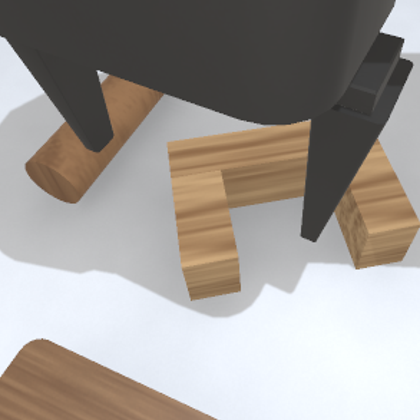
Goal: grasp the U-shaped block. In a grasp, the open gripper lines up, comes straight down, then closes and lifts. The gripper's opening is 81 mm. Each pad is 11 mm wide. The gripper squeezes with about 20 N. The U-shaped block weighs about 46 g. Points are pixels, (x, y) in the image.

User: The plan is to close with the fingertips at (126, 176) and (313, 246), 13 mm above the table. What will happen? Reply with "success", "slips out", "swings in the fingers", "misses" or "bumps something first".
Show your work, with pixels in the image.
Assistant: Way in: clear.
The fingers overlap it by 13 mm from their tips.
They meet a corner or a slope.
That's too steep for friction to hold.
Answer: slips out
